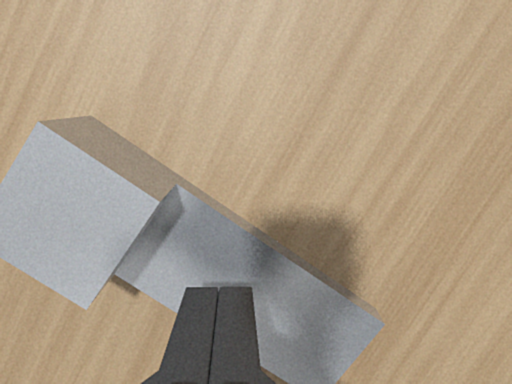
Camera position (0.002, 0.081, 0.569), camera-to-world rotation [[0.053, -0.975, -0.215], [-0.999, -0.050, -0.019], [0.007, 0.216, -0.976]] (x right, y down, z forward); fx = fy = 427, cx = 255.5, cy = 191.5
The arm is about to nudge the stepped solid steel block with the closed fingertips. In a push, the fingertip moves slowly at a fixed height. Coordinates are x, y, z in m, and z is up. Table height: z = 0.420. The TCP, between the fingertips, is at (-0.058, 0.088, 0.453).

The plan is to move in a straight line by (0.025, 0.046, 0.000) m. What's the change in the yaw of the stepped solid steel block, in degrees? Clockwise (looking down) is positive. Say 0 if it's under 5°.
0
